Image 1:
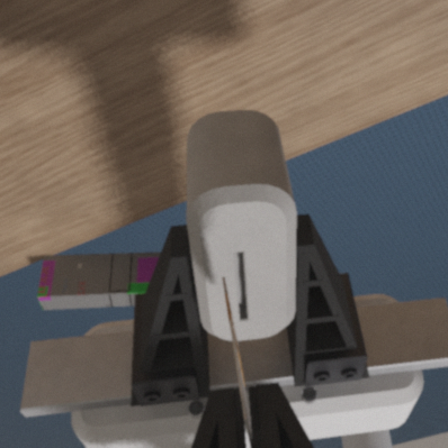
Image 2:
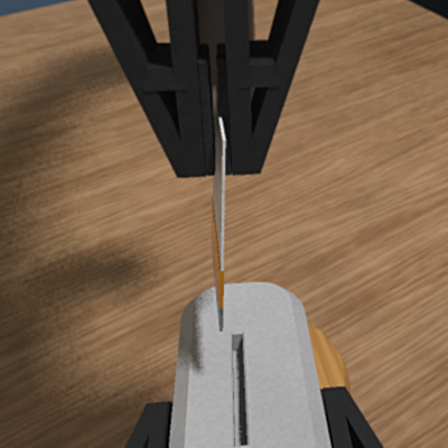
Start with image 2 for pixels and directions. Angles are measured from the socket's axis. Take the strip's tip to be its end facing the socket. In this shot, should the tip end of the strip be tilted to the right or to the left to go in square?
It should be tilted to the right.

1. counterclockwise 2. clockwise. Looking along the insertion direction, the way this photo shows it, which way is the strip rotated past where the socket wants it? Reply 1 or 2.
1

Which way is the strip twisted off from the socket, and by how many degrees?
Counterclockwise, 4°

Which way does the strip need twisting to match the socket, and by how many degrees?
Clockwise, 4°

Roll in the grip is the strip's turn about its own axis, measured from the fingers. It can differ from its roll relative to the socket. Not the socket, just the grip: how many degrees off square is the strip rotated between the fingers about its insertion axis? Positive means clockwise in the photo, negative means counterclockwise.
-4°

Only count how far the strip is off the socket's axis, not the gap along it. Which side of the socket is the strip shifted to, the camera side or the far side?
The far side, 7.7 mm.

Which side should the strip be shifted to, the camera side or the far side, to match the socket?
The camera side, 7.7 mm.

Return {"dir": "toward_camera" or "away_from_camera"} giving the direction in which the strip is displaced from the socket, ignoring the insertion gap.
{"dir": "away_from_camera"}

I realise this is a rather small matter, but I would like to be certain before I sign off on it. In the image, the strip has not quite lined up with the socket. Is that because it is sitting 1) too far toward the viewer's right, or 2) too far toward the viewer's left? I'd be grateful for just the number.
2
